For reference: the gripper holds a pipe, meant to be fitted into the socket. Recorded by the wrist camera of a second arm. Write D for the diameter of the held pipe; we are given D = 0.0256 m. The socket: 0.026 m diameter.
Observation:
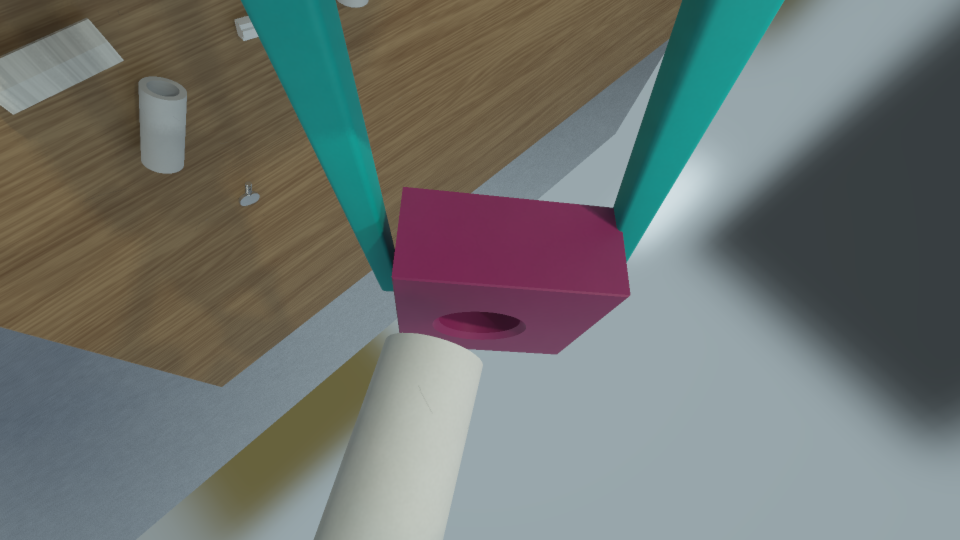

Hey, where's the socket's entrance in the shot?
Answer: (479, 327)
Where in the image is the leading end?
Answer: (434, 354)
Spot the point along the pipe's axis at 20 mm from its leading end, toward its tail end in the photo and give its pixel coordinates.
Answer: (410, 435)
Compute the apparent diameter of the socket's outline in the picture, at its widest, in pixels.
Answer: 81 px
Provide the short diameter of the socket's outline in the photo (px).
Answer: 24 px
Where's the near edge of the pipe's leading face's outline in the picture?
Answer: (433, 336)
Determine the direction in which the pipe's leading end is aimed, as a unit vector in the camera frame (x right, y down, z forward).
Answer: [0.22, -0.84, 0.50]
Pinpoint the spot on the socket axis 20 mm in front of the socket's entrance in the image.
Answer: (477, 391)
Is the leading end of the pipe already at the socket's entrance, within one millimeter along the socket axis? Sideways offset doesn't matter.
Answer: No
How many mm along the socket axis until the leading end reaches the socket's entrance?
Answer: 15 mm
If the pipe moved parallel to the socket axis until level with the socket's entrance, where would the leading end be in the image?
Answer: (438, 300)
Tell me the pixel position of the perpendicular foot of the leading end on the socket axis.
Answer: (477, 374)
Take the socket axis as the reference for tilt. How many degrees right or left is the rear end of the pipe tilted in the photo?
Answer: 11.5° left.
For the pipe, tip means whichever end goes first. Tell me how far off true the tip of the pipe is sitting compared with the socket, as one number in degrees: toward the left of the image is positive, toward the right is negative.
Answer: -11.5°
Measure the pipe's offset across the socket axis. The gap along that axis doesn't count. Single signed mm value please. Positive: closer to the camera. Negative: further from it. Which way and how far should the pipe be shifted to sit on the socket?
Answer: -23
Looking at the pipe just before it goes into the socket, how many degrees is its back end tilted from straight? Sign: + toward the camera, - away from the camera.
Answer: +5.3°
